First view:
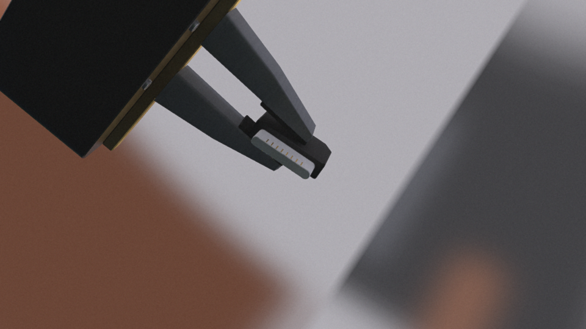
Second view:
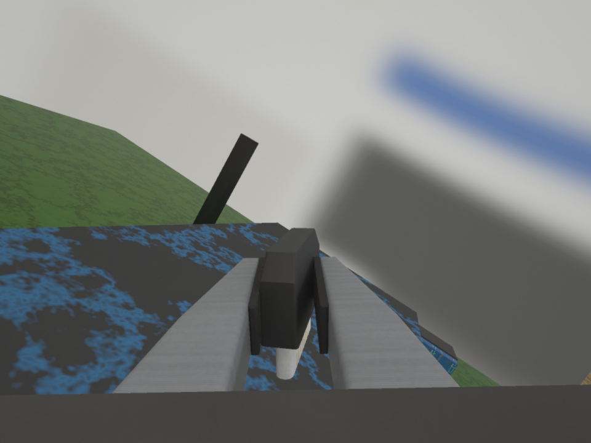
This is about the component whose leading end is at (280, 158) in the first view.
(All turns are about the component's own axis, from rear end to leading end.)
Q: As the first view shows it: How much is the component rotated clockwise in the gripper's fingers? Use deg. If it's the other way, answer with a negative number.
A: -12
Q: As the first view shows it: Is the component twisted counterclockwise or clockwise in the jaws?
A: counterclockwise
